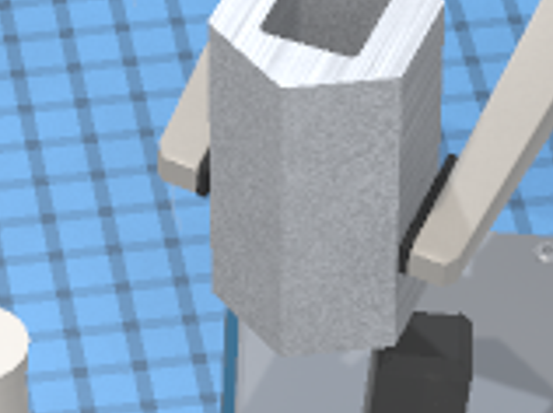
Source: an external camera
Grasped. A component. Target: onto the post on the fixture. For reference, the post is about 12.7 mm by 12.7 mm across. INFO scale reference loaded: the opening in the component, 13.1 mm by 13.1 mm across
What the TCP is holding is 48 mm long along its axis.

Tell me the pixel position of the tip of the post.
(425, 334)

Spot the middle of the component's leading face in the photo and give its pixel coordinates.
(323, 282)

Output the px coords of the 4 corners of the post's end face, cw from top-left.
(386, 304), (465, 311), (465, 364), (385, 357)

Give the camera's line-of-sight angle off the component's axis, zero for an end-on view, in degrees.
44

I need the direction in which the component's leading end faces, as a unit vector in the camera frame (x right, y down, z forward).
[-0.02, 0.66, 0.75]

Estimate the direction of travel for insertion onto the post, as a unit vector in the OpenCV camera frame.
[-0.11, 0.71, 0.70]

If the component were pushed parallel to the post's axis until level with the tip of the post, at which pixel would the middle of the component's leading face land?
(318, 326)

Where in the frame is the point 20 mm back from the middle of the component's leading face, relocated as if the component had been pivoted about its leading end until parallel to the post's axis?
(339, 164)

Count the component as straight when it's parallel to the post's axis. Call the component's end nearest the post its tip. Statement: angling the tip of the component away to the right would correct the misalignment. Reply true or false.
false

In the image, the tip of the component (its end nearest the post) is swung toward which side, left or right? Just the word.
right

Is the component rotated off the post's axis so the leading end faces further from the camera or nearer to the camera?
further

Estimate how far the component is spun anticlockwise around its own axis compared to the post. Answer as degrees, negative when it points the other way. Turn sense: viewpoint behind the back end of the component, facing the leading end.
-21

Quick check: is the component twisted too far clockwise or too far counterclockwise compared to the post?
clockwise

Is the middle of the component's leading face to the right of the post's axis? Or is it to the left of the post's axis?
left

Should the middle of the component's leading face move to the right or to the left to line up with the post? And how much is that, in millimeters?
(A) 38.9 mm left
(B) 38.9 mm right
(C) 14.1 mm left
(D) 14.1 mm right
D

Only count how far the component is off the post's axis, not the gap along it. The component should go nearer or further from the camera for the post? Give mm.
Further, 1.4 mm.

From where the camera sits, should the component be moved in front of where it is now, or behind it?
behind
